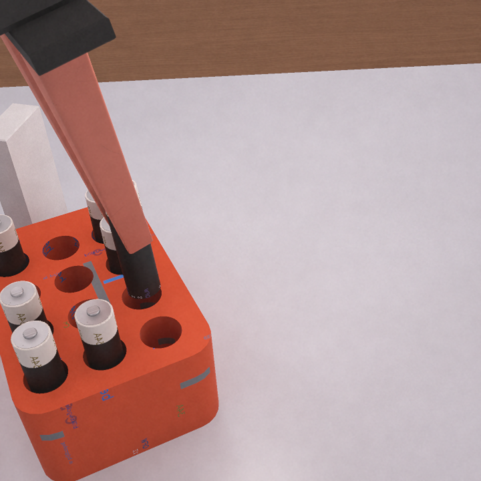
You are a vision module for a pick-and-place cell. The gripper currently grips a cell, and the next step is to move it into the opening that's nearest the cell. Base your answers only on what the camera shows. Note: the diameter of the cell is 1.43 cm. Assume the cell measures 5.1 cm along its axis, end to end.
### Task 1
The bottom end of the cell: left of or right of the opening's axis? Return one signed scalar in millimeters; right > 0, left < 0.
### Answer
1.6
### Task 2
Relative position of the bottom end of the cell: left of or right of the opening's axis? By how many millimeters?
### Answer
right, 1.6 mm
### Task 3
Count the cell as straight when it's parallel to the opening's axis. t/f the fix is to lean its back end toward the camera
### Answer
true
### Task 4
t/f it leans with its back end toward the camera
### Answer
false
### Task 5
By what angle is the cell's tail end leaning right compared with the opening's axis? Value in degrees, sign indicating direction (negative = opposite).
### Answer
-3
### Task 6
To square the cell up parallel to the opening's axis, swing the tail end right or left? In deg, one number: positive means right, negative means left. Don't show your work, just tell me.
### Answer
3
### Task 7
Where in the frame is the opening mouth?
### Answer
(141, 294)
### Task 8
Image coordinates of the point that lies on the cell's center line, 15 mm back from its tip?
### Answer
(137, 260)
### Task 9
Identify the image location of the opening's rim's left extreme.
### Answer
(121, 299)
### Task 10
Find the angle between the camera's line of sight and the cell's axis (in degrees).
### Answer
55°
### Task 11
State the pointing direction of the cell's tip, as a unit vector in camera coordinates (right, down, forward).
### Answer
[0.13, 0.84, 0.53]
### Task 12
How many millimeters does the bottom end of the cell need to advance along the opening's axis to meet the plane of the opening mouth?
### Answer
3.0 mm
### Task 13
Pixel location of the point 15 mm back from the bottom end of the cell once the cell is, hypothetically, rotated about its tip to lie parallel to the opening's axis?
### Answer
(139, 263)
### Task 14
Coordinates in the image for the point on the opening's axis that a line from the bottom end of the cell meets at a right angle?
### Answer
(140, 289)
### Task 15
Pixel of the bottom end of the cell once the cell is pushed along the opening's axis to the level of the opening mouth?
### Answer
(145, 294)
